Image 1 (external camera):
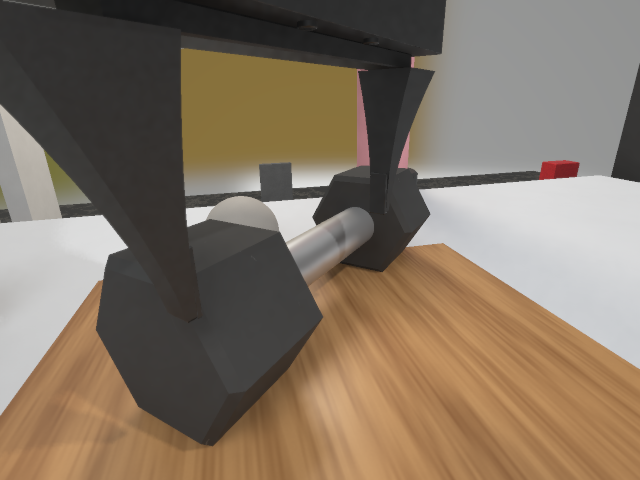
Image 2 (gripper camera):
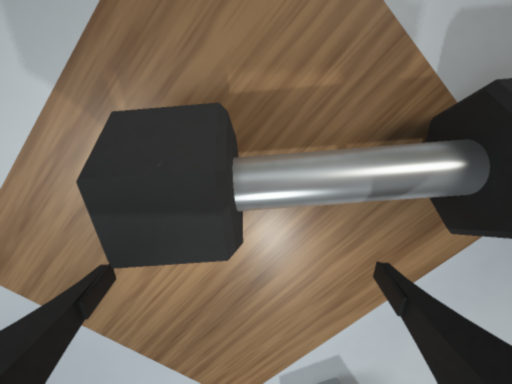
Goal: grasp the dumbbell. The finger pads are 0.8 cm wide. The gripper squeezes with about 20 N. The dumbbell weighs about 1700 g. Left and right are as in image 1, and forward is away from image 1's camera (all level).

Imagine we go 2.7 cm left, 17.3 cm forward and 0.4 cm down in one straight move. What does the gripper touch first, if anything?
The dumbbell
